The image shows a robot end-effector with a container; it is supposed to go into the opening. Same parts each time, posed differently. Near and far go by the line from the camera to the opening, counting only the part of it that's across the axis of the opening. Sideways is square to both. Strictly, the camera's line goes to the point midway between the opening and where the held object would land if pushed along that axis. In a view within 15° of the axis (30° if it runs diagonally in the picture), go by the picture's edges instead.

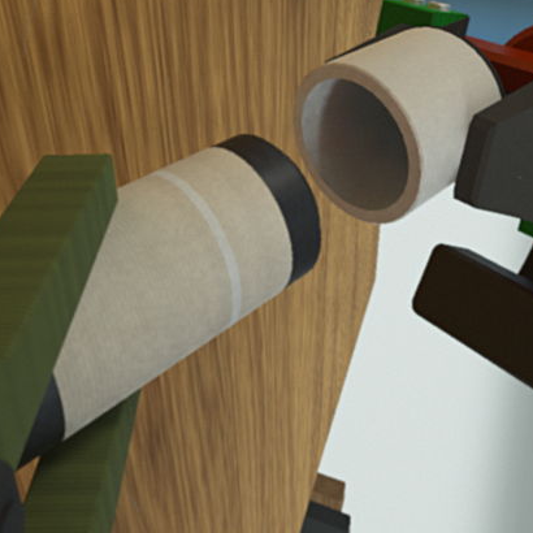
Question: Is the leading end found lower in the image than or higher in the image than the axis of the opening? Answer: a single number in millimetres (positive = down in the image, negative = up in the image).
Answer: 2

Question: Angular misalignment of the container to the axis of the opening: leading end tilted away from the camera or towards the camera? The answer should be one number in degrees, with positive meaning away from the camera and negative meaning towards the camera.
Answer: 0.0

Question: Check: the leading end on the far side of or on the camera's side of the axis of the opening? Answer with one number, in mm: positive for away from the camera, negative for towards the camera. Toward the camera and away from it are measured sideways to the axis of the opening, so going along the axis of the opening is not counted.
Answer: -3

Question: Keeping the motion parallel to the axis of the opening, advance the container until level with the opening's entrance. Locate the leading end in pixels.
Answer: (365, 149)

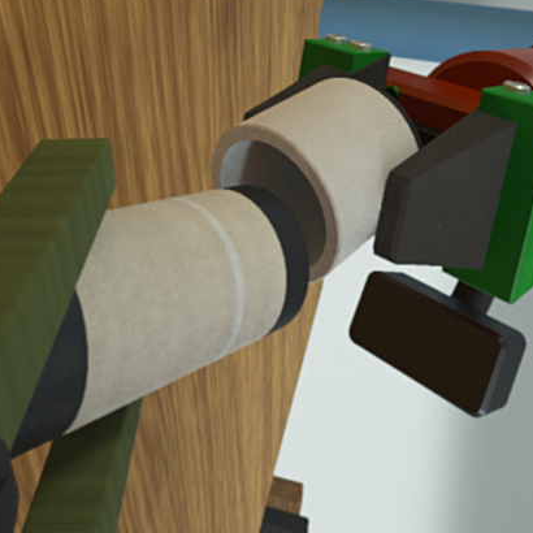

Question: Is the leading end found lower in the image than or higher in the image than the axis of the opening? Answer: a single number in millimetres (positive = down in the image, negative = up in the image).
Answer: 6

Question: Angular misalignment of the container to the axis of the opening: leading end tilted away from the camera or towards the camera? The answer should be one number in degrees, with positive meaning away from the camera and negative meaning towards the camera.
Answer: 14.6

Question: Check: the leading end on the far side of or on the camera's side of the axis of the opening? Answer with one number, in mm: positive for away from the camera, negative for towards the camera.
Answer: -2

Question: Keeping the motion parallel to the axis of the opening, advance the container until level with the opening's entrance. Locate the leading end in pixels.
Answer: (294, 228)

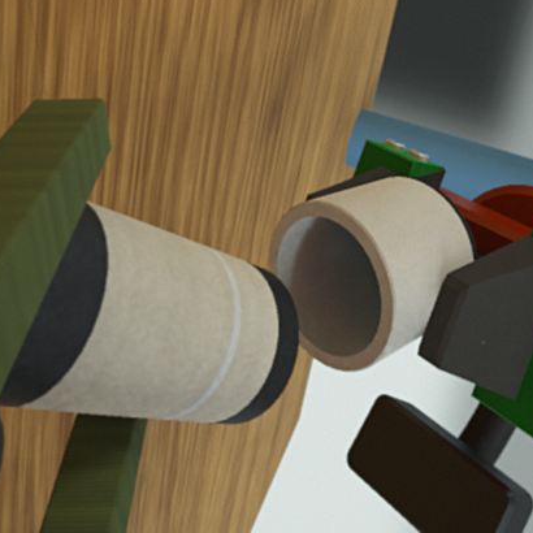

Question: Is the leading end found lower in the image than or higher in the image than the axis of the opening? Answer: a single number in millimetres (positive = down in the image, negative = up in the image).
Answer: 3

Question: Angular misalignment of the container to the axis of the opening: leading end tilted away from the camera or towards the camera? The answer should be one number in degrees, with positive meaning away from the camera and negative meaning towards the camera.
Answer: 21.8

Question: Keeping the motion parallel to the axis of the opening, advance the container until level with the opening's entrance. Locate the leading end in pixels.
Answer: (326, 304)

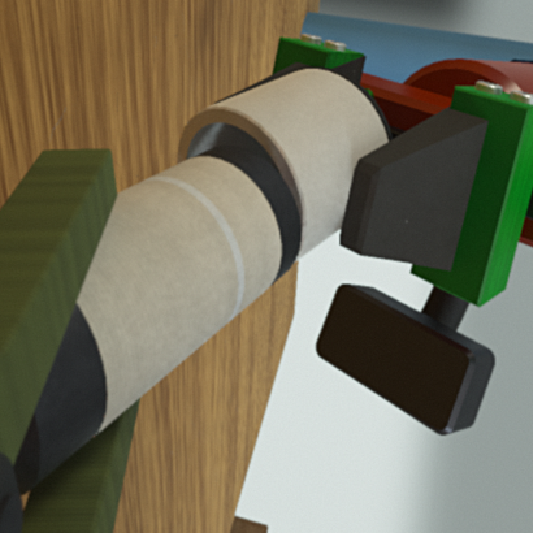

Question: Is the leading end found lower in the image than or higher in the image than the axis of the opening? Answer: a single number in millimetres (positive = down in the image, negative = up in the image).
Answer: 4

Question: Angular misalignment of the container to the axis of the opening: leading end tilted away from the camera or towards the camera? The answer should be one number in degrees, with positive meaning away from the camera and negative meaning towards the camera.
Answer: 8.3

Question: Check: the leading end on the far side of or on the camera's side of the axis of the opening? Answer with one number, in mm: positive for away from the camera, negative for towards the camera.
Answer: -4

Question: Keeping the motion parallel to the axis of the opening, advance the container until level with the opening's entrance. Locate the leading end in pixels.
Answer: (258, 203)

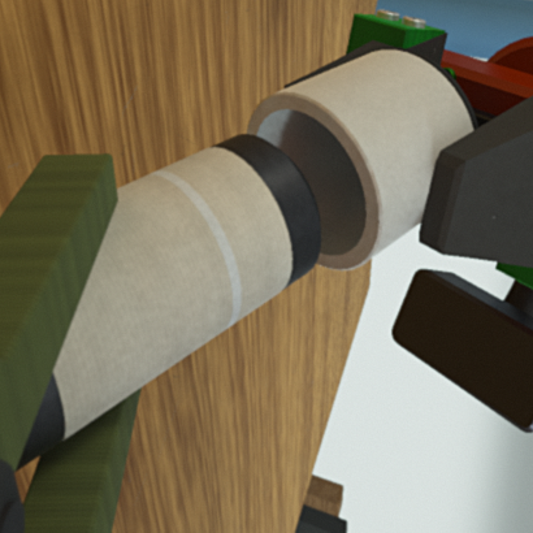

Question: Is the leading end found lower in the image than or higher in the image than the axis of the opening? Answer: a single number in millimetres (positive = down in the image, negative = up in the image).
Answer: 0

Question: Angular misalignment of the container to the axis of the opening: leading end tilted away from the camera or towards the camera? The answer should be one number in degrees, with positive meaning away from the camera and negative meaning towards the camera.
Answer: 0.0

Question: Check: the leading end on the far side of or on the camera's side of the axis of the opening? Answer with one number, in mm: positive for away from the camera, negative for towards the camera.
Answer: 0

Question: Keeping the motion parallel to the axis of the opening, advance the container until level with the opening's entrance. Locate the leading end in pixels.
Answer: (306, 183)

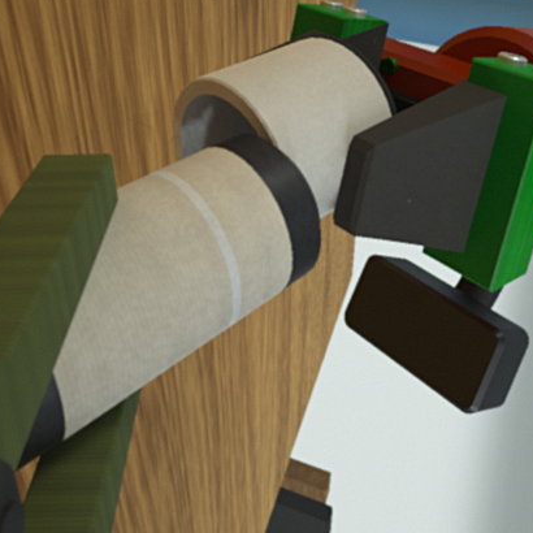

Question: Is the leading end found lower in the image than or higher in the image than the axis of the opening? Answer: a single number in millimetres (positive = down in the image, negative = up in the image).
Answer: 9

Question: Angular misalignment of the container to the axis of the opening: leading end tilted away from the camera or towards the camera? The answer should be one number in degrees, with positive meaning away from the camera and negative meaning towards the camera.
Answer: 0.0

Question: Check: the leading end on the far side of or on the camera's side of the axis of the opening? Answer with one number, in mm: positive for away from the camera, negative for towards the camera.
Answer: -9

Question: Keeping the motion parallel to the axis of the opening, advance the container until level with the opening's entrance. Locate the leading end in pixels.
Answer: (275, 200)

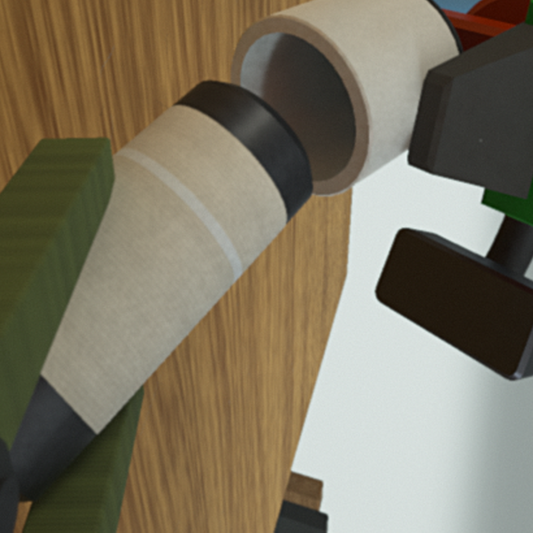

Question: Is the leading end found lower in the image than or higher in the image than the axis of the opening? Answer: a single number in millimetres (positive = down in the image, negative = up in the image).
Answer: 1

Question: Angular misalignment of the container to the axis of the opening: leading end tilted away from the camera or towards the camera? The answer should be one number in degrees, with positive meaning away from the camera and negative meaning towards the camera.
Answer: -11.9

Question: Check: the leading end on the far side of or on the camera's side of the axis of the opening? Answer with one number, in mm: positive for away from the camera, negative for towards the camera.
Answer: -2

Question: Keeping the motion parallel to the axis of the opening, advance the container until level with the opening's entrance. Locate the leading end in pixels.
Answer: (303, 112)

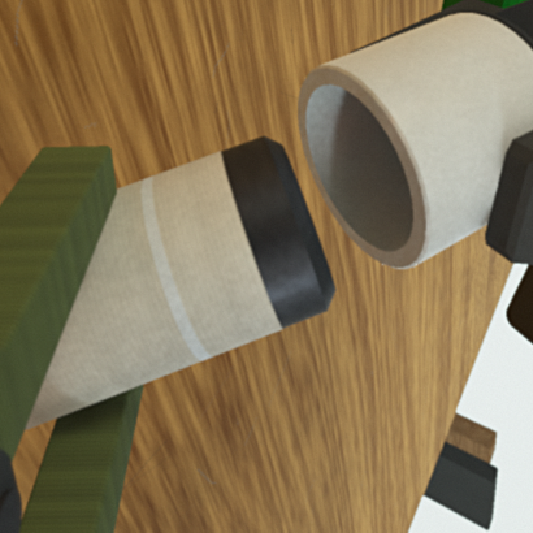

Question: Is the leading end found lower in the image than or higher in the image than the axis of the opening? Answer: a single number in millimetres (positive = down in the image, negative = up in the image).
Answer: 3

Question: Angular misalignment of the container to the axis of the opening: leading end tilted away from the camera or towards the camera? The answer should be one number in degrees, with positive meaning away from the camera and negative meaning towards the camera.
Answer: -19.5

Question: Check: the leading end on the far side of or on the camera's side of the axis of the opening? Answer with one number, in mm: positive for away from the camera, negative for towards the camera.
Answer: -4

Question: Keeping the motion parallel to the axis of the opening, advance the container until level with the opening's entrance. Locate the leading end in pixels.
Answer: (374, 182)
